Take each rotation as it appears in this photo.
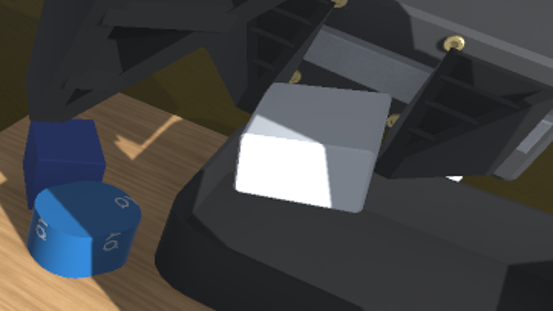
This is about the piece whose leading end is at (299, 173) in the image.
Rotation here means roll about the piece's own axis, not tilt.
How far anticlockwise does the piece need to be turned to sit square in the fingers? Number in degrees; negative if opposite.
-19
